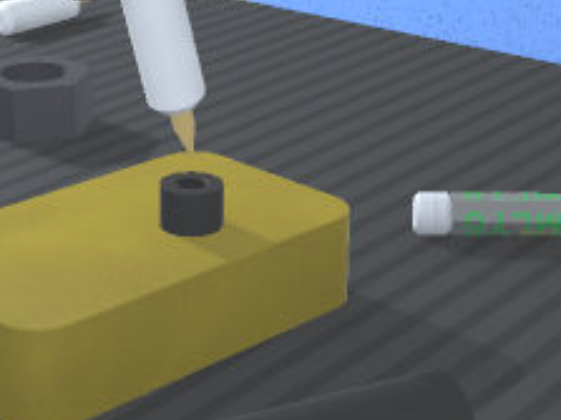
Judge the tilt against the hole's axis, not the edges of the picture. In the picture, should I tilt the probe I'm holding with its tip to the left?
Yes

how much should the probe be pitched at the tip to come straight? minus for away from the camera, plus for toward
+10°

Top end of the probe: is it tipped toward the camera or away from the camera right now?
toward
